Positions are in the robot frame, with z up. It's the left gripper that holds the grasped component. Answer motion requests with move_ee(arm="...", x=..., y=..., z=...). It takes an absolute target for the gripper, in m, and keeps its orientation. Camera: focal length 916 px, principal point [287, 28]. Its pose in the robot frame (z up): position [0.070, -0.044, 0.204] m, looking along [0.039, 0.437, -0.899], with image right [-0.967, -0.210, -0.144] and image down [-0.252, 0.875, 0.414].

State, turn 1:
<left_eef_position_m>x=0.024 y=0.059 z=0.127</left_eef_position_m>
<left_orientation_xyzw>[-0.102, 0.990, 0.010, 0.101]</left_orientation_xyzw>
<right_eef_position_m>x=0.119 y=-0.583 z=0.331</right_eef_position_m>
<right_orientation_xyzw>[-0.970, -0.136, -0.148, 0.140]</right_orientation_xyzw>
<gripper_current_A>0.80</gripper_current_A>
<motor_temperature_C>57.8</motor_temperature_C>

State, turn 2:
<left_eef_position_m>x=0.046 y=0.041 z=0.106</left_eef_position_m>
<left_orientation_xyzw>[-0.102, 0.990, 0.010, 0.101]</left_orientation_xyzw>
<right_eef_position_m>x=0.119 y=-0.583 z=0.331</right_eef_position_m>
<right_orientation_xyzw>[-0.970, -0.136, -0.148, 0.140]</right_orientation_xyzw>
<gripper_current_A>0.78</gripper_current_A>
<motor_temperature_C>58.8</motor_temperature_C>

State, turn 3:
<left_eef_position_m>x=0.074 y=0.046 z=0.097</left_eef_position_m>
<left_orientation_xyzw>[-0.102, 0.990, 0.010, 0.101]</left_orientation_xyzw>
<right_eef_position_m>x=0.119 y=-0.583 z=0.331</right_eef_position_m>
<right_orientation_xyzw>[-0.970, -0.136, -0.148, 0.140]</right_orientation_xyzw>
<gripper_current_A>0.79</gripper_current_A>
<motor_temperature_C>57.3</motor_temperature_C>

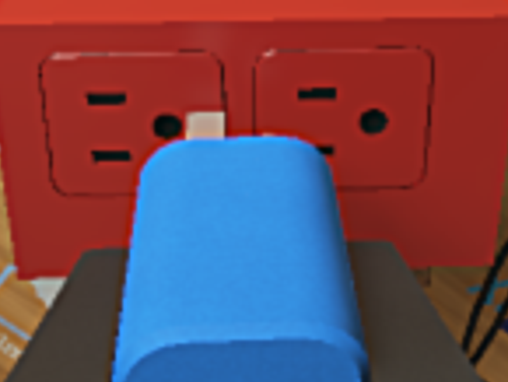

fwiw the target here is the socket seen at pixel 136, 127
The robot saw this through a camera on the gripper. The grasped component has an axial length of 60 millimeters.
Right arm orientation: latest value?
[-0.970, -0.136, -0.148, 0.140]

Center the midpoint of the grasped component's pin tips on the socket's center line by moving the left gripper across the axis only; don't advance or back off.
move_ee(arm="left", x=0.092, y=0.052, z=0.101)

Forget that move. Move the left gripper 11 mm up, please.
move_ee(arm="left", x=0.074, y=0.046, z=0.108)
